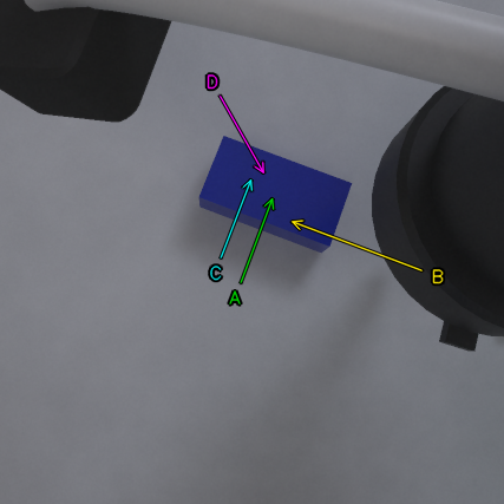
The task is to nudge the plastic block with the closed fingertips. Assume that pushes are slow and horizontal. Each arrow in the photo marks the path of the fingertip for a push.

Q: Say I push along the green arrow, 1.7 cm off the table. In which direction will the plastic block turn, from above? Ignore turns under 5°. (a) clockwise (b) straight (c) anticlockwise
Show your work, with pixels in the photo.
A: The push goes from (240, 282) to (272, 199).
In the photo, it goes mostly up.
The center of mass is at (273, 195).
The push's line passes through the center of mass.
Pushing up, through the center of mass, slides it with almost no turn.
Answer: b
